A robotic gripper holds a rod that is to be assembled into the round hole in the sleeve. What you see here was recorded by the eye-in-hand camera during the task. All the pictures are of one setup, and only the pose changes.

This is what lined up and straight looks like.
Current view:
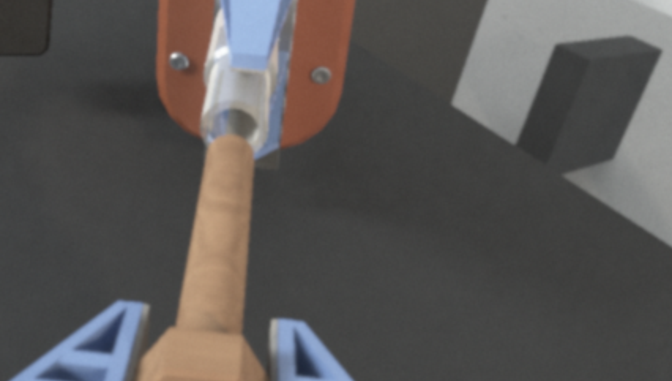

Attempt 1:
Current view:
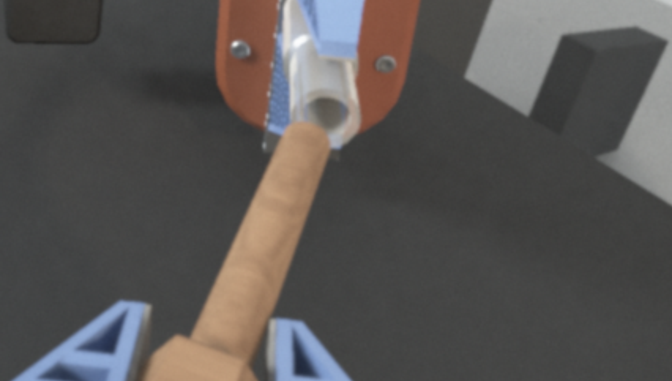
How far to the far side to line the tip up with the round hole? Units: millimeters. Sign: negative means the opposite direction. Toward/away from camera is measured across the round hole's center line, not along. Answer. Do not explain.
1.7

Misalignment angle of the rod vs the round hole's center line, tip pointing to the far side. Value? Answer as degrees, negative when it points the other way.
-5

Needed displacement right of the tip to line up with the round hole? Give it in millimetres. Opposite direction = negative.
3.4

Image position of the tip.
[307, 139]

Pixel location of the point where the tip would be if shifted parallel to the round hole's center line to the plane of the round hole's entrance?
[306, 111]

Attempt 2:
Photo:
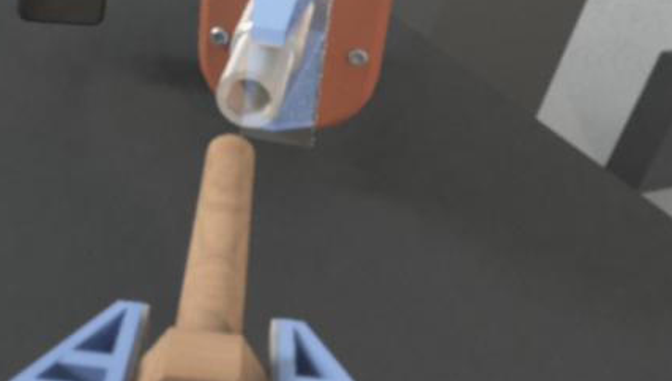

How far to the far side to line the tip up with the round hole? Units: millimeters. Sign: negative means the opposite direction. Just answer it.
-2.0

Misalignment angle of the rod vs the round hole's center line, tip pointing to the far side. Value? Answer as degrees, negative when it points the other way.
3

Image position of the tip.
[230, 153]

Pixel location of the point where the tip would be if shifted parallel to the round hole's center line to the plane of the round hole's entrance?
[247, 108]

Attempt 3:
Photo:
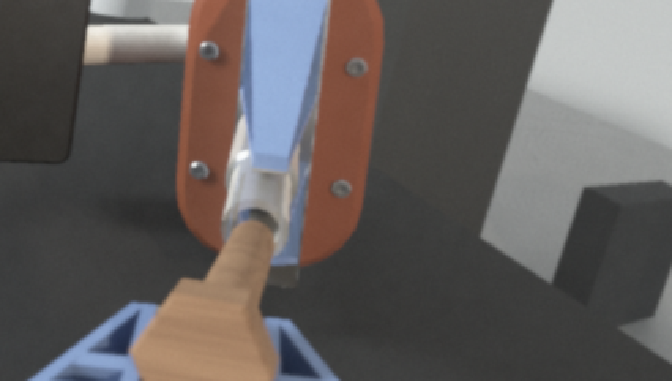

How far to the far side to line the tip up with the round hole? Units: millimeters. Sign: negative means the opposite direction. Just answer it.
-0.1

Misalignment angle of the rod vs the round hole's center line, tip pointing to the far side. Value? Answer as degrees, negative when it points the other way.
15

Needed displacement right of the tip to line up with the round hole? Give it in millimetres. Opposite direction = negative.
0.1

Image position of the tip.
[252, 243]

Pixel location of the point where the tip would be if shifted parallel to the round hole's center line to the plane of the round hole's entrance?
[254, 230]

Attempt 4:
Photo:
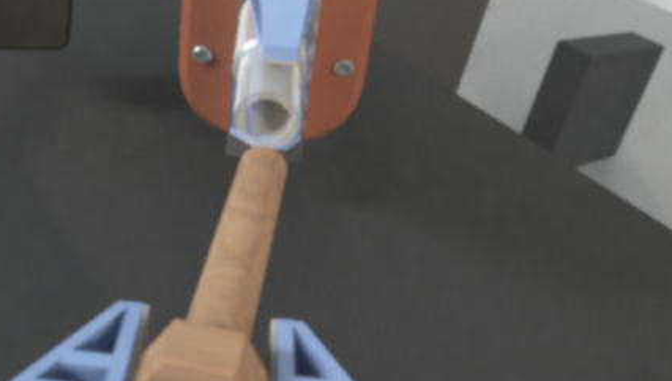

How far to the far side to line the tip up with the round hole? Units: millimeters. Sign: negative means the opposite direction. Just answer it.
-3.1

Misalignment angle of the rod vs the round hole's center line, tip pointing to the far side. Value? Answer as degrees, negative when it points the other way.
3

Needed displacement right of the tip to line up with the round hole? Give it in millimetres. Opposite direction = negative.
0.1

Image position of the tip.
[263, 166]

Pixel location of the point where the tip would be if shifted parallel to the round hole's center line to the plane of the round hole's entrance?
[265, 134]

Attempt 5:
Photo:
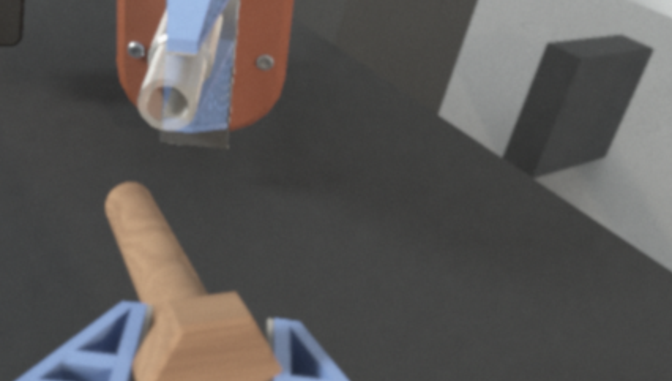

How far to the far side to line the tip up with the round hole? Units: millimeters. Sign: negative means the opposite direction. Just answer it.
-4.1

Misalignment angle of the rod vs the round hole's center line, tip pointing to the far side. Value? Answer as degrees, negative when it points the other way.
21

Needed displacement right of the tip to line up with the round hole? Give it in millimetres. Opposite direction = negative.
1.4

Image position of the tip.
[128, 203]

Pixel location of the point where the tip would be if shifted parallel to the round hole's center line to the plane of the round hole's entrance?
[155, 118]
